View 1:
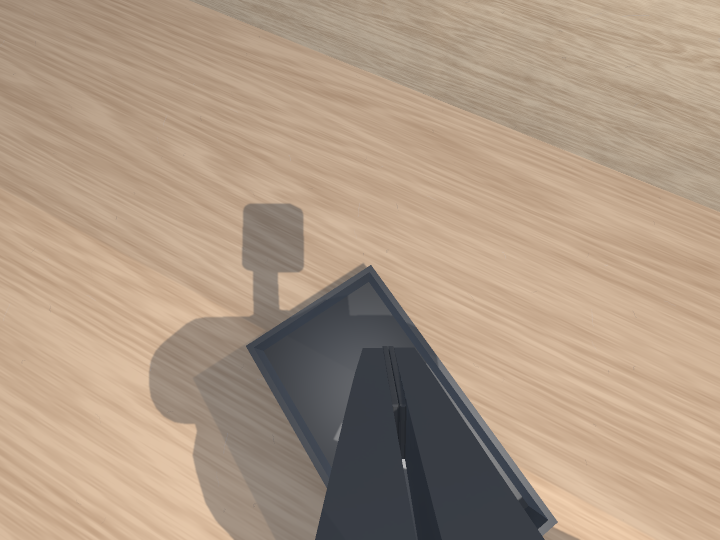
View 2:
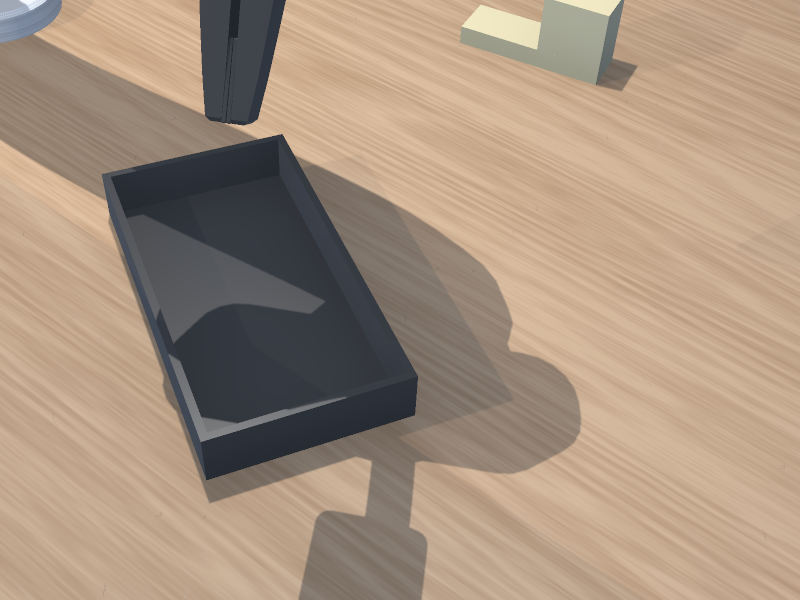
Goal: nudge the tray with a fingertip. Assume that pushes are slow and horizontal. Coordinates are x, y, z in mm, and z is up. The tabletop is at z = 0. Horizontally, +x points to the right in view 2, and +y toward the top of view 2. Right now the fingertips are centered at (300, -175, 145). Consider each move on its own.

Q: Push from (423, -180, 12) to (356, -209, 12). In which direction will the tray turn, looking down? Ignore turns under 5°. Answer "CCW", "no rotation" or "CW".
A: CW

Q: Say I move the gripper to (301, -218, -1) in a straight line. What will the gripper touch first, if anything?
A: The tray

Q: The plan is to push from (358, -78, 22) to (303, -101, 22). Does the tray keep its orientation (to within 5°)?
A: No

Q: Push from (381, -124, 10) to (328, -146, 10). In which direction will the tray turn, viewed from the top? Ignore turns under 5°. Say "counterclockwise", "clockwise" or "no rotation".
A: clockwise

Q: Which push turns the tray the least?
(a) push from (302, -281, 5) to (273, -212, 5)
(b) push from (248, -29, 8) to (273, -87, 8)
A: (b)

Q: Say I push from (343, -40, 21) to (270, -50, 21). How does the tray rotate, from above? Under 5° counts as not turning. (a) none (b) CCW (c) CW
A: b

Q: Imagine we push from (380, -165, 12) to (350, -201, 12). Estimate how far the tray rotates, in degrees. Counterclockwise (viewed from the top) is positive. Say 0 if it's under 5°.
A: -18
